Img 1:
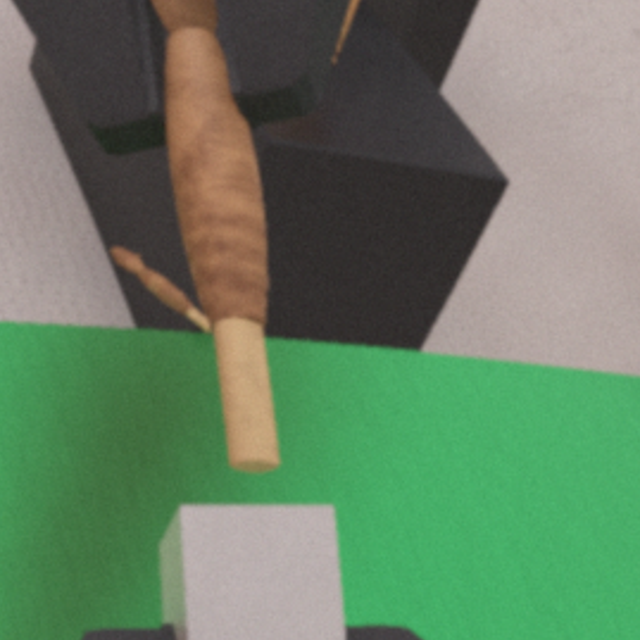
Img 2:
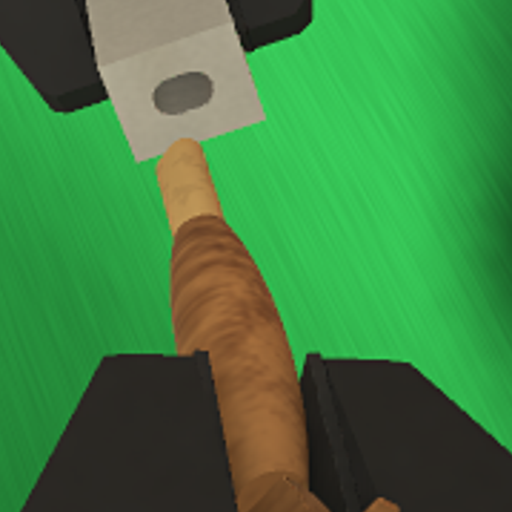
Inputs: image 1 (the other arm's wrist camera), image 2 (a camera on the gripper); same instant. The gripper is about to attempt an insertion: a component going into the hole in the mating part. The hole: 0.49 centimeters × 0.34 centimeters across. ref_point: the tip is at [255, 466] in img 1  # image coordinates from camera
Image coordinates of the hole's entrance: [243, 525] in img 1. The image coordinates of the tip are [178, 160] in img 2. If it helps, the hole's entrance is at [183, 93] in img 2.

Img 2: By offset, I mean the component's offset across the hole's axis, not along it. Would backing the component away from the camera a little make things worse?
Yes
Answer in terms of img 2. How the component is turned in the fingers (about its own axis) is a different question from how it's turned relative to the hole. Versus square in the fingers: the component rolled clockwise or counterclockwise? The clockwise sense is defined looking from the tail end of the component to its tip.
clockwise
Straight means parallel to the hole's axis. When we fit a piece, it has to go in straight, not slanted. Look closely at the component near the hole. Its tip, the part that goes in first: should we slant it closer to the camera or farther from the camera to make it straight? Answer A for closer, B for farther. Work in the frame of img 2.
A
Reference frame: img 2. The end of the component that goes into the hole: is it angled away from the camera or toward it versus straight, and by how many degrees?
Away from the camera, 4°
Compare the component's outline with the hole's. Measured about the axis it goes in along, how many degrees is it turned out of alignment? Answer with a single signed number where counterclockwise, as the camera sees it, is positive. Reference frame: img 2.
+37 degrees
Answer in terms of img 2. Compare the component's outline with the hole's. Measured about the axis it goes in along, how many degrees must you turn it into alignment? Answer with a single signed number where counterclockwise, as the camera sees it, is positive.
-37 degrees
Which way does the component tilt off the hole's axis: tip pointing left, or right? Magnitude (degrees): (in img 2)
left, 2 deg
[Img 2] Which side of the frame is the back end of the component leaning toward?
Right
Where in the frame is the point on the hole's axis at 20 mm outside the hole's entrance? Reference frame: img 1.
[220, 281]
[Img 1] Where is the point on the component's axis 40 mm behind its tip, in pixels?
[189, 26]
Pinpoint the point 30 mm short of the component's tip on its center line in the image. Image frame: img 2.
[248, 407]
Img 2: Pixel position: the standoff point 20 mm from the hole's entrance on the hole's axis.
[221, 249]
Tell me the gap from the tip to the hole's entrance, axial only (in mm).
5.4 mm
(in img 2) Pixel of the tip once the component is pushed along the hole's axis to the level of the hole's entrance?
[170, 122]
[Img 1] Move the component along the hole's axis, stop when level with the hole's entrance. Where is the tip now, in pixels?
[260, 534]
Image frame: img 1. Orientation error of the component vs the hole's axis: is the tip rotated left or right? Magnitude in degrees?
right, 1 deg
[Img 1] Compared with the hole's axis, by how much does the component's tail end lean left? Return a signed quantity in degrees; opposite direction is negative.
1
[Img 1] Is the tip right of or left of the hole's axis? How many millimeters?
right, 1.2 mm
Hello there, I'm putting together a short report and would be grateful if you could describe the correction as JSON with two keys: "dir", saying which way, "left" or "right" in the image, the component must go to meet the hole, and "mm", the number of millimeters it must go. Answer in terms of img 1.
{"dir": "left", "mm": 1.2}
